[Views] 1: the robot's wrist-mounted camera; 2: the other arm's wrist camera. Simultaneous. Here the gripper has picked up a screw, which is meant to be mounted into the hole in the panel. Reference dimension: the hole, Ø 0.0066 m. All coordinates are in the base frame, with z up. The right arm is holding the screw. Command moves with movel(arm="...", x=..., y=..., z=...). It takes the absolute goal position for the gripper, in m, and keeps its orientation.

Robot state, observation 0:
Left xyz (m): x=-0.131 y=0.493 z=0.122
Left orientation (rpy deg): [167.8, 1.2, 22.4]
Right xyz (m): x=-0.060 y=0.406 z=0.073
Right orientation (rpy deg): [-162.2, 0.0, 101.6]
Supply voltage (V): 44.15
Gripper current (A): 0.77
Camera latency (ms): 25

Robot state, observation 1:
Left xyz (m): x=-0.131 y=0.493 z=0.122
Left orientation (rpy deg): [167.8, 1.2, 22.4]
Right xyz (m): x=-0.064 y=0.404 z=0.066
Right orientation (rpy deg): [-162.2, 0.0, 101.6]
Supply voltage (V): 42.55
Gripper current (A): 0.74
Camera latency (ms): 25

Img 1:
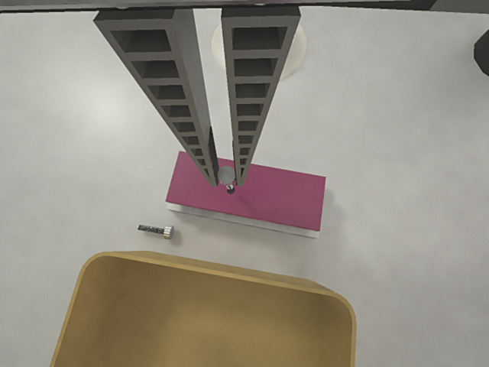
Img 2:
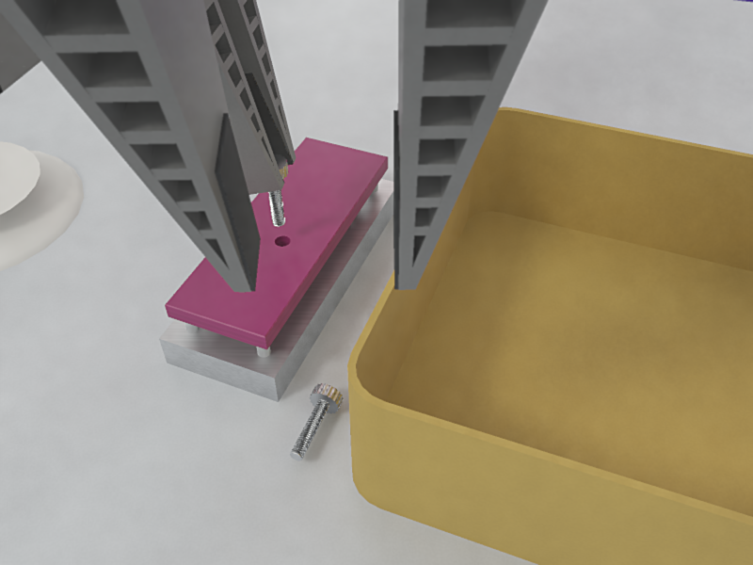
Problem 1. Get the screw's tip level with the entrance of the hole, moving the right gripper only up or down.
movel(arm="right", x=-0.064, y=0.404, z=0.056)

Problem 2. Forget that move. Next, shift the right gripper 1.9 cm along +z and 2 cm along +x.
movel(arm="right", x=-0.044, y=0.404, z=0.085)
